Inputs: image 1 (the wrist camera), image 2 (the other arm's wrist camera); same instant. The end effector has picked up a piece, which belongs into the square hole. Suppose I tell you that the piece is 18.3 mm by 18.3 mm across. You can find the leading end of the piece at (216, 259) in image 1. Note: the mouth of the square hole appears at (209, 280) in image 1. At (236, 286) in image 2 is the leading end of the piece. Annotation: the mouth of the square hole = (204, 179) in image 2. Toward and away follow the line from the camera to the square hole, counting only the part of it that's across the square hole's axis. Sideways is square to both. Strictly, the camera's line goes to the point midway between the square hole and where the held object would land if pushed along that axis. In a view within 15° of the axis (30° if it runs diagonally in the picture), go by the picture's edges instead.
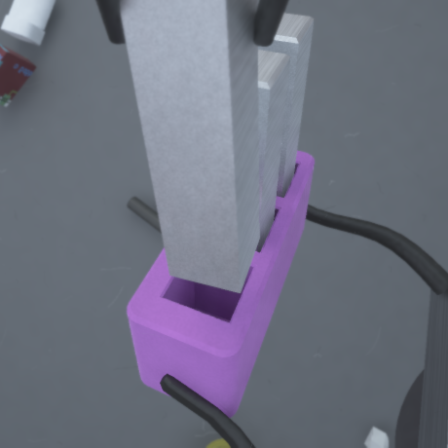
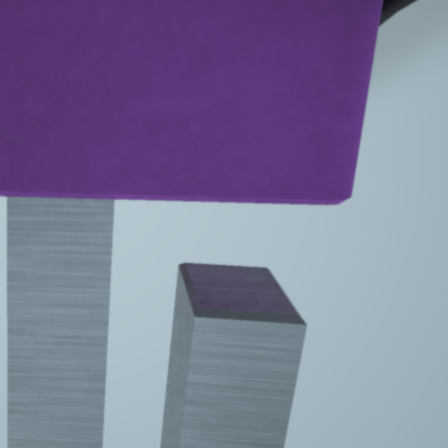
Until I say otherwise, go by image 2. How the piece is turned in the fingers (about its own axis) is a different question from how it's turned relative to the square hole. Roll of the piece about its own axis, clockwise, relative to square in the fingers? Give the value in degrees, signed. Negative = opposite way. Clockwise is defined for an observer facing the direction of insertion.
20
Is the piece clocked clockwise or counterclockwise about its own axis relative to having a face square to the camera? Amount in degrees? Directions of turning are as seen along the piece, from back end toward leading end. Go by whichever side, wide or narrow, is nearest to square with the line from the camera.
Clockwise, 18 deg
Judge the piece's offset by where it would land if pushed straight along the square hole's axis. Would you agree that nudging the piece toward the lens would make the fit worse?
Yes
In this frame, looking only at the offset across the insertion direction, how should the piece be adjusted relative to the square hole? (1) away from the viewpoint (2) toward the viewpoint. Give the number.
1
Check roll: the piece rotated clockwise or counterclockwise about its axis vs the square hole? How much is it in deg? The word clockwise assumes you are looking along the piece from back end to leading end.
Counterclockwise, 4 deg
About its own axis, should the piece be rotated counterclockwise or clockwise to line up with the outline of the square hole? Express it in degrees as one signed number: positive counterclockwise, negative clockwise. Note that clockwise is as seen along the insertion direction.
-4
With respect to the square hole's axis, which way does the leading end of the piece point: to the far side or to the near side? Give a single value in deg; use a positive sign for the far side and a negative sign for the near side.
-3
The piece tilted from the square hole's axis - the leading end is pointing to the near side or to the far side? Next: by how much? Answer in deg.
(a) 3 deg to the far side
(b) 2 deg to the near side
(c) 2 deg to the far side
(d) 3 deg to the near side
d
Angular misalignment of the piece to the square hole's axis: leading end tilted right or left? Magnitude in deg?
Right, 1 deg
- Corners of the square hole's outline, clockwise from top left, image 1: (192, 245), (253, 265), (229, 321), (162, 295)
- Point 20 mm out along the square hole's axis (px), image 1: (208, 234)
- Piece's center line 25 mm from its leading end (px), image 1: (209, 185)
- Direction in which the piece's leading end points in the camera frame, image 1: [0.10, 0.80, 0.60]
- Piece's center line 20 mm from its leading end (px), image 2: (224, 376)
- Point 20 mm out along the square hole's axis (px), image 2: (195, 278)
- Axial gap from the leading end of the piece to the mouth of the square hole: 19 mm
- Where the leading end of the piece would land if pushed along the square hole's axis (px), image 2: (247, 187)
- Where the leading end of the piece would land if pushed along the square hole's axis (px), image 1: (216, 302)
